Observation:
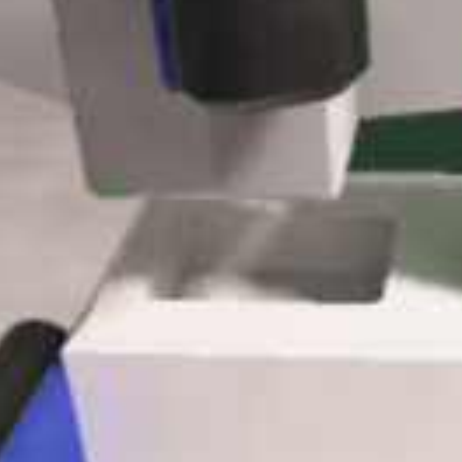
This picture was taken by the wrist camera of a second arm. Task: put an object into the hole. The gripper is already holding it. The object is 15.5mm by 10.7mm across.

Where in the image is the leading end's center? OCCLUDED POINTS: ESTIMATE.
(229, 164)
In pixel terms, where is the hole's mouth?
(272, 256)
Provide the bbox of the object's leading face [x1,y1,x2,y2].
[99, 131, 348, 202]
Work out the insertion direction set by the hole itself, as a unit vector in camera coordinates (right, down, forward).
[0.00, 0.83, 0.55]
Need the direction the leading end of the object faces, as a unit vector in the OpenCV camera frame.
[0.00, 0.83, 0.55]
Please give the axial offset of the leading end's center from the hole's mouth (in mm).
7.6 mm
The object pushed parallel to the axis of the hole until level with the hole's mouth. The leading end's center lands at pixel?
(241, 265)
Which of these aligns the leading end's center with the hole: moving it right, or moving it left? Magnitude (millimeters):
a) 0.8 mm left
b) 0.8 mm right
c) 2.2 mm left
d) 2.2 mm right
d
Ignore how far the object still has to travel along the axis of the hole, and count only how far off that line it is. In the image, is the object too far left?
Yes
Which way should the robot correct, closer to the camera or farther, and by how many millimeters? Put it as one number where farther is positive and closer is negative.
+0.8 mm
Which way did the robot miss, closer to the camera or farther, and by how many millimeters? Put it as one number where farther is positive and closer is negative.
-0.8 mm
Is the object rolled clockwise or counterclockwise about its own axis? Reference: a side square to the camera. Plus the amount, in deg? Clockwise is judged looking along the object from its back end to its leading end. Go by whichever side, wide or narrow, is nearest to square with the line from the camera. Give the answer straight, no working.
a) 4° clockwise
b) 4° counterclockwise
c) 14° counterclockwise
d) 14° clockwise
d
